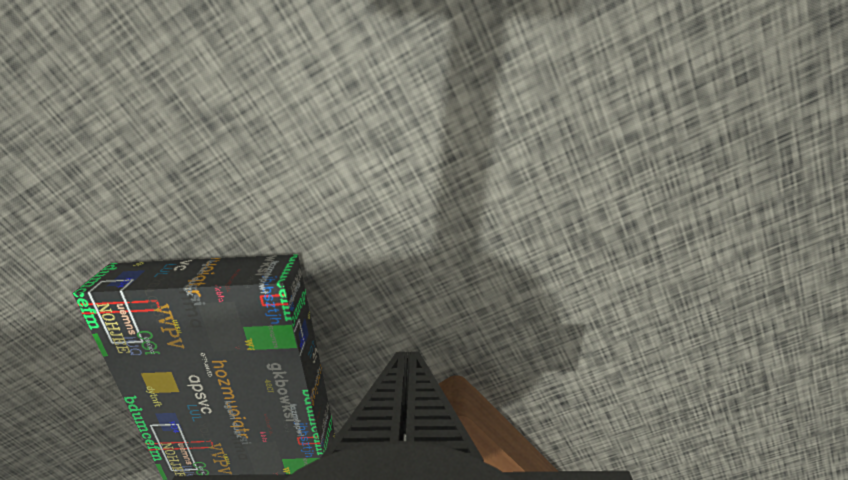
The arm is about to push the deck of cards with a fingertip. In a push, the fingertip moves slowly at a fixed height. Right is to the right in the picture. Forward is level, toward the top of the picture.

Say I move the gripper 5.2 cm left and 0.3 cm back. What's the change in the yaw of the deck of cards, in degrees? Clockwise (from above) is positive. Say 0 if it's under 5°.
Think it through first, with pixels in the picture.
The push goes from (408, 366) to (263, 372).
In the picture, it goes mostly left.
The center of mass is at (226, 379). Projected to the push's height, it's at (228, 374).
The push's line passes through the center of mass.
Pushing left, through the center of mass, slides it with almost no turn.
Answer: 0
